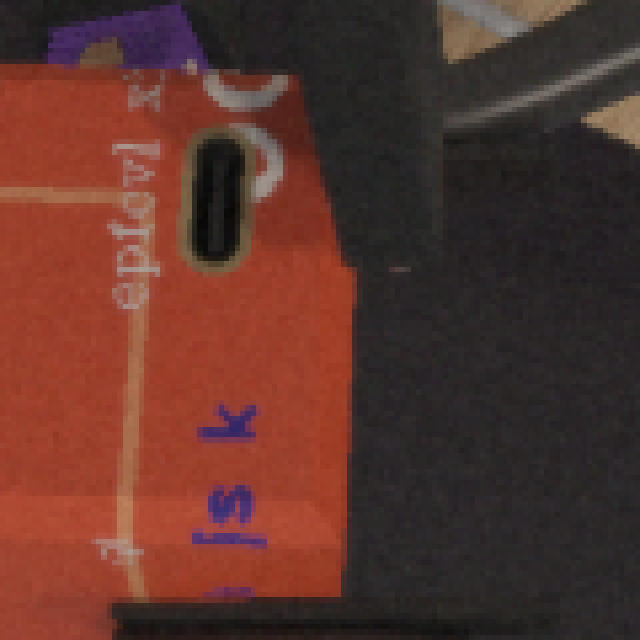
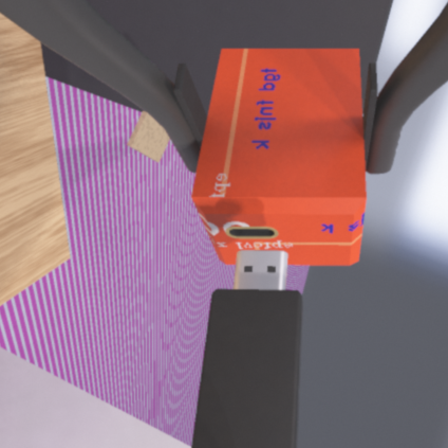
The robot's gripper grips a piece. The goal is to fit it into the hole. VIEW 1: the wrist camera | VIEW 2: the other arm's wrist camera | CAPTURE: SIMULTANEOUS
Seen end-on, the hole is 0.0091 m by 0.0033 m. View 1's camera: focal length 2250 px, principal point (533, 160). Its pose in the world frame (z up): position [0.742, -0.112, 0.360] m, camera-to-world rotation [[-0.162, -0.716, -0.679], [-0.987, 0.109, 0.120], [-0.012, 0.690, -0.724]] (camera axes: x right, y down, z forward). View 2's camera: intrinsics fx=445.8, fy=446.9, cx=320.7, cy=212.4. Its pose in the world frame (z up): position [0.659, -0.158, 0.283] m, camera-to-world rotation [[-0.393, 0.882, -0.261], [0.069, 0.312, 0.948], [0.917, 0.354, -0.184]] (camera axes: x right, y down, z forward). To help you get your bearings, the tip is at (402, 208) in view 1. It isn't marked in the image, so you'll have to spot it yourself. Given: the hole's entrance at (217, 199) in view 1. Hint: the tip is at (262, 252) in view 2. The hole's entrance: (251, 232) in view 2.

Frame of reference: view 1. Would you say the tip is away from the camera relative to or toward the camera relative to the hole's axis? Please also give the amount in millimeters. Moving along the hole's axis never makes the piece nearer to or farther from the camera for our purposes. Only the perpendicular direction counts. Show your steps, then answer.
View 1: tip at (402, 208), hole at (217, 199)
View 2: tip at (262, 252), hole at (251, 232)
Let g be the gap along the axis, d the offset away from view 1's camera, and s the offset to the right in view 1
s ≈ 11.5 mm
In view 1 it looks -1.4 mm out along the axis: 0.38 g + 0.92 d - 0.09 s = -1.4
In view 2 it looks 3.0 mm out along the axis: 0.87 g + 0.11 d - 0.48 s = 3.0
Solving: g = 10.4 mm, d = -4.7 mm
=> toward, 4.7 mm
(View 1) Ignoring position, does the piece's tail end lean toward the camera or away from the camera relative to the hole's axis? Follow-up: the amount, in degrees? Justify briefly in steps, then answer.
If it were straight, the piece would be seen about 22° from end-on
It's seen about 23° from end-on
Its tail end leans 23 - 22 = 1° away from the camera, so its tip points toward the camera
=> away, 1 degree
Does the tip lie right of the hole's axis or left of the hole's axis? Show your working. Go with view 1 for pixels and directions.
Tip at (402, 208), hole at (217, 199)
Gap along the axis ≈ 10.4 mm
Pushed straight in, it lands at (395, 270)
Its miss has a component of 178.9 px right
Scale that way ≈ 15.56 px/mm
Offset = 178.9 / 15.56 = 11.5 mm
=> right
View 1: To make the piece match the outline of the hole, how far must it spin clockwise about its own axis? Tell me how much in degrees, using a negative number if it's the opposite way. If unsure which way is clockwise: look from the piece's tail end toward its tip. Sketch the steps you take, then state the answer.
Across its tip, its midline runs from (381, 208) to (423, 208)
Matched to the hole, that would run from (381, 209) to (423, 208)
So it's rolled about 0°
=> 0
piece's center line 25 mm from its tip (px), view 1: (370, 15)
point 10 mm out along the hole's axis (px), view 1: (212, 136)
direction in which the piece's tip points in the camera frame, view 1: [0.01, 0.41, 0.91]
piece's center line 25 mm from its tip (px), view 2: (248, 421)
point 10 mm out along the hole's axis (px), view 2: (246, 279)
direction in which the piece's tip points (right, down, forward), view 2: [0.02, -0.90, 0.45]
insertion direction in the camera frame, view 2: [0.01, -0.84, 0.54]
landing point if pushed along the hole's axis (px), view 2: (267, 199)
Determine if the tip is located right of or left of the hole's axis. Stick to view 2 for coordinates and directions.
right
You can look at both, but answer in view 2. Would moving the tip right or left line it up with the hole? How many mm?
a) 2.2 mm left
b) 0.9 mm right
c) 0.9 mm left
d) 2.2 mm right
a
